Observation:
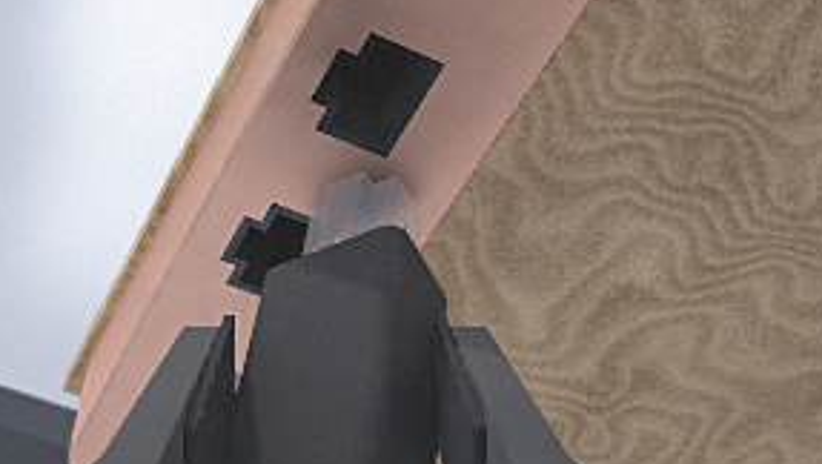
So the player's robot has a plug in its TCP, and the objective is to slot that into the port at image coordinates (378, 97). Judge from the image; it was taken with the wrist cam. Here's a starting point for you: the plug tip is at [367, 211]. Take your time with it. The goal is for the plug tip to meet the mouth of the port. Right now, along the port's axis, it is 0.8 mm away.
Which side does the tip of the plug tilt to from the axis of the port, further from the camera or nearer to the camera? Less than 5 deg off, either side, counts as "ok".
ok

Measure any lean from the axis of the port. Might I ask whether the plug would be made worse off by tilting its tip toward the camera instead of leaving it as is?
No
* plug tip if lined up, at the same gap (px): [379, 101]

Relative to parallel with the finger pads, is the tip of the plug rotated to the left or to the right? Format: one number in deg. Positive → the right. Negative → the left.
+6.0
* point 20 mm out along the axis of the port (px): [383, 202]
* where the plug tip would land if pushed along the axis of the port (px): [367, 207]

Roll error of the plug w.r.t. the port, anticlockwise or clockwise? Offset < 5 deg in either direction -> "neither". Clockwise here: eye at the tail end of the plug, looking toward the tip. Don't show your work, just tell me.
clockwise

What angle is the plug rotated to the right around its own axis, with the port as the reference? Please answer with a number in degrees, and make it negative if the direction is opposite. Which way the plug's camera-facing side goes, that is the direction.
+35.4

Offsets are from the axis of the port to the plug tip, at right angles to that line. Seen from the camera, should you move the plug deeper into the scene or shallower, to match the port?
Shallower

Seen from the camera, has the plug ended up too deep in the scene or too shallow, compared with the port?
Too deep
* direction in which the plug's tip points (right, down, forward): [0.11, -0.56, 0.82]

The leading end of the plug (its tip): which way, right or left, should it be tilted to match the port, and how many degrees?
Left, 5.9°

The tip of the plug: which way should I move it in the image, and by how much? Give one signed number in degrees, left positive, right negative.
5.9°

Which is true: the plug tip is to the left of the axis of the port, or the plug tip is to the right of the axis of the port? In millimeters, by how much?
left, 2 mm

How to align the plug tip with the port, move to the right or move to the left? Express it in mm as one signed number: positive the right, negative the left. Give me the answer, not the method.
+2
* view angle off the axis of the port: 32.4 deg
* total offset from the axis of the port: 16 mm
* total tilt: 6.7 deg
